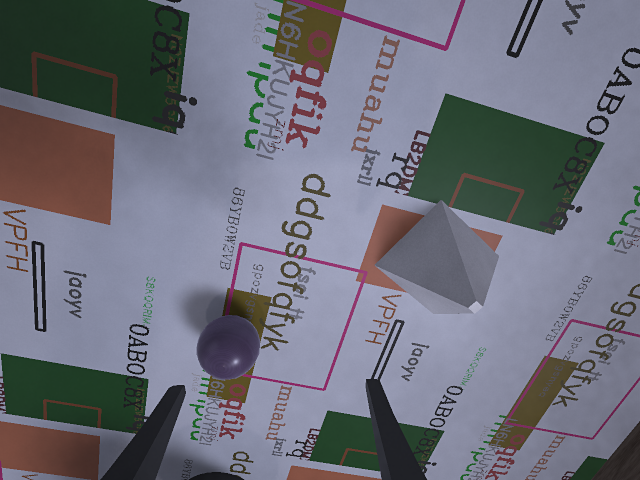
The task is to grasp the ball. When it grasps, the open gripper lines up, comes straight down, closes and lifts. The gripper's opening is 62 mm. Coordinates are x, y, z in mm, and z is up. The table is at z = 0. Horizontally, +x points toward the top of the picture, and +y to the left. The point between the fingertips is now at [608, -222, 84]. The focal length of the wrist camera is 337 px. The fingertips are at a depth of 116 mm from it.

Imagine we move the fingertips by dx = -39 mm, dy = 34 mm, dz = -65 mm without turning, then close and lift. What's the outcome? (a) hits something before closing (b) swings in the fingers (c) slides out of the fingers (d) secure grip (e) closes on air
d
